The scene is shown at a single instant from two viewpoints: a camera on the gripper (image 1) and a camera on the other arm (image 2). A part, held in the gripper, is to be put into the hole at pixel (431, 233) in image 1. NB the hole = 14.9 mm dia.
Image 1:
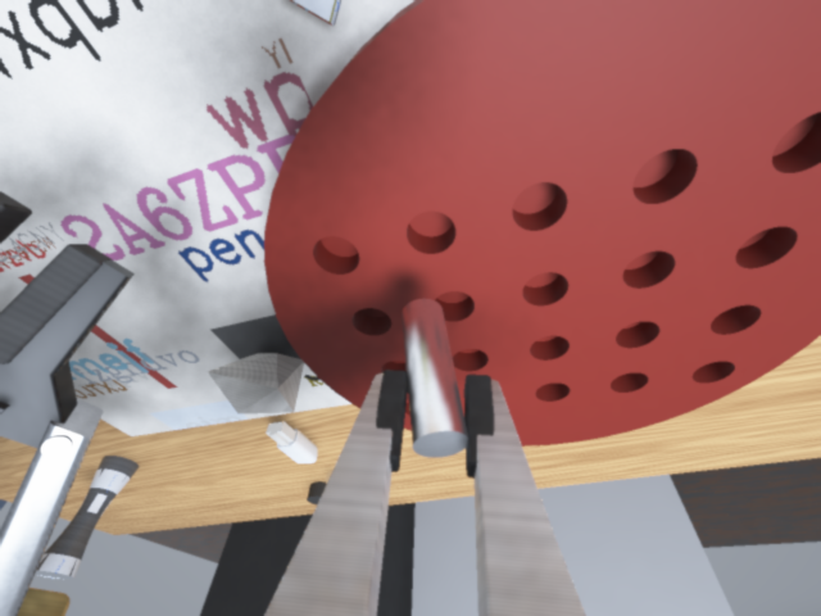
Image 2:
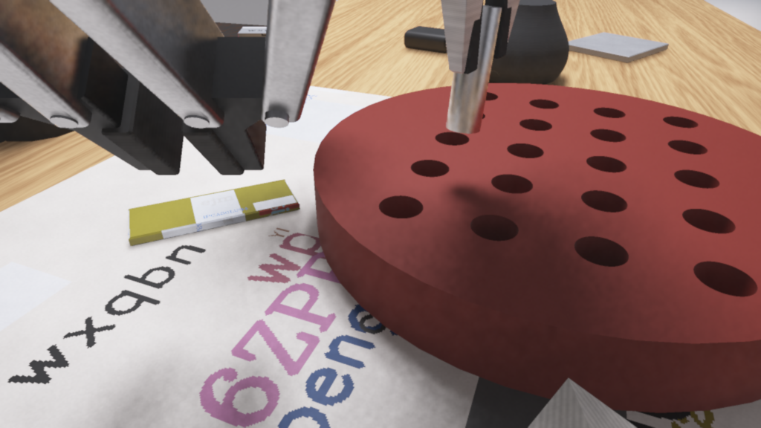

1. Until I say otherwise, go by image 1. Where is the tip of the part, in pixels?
(422, 314)

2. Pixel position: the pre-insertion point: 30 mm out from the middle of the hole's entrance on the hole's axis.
(430, 301)

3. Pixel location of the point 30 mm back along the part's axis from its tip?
(435, 407)

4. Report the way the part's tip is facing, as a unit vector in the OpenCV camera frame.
[-0.08, -0.69, 0.72]

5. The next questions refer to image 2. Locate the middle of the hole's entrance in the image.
(429, 168)

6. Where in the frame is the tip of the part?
(462, 128)

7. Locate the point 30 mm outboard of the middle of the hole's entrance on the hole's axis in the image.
(435, 91)

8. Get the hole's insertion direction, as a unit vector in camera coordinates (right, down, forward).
[-0.01, 0.85, 0.53]

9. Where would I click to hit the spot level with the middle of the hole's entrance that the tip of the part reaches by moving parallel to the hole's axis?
(457, 180)

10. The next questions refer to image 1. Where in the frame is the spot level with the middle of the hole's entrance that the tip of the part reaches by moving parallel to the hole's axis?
(423, 269)

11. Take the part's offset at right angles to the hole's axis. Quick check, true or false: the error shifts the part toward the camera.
False

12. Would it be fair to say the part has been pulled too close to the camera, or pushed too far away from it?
pushed

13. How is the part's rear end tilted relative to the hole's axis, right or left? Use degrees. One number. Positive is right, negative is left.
7

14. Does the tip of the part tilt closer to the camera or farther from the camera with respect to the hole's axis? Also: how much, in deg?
0°
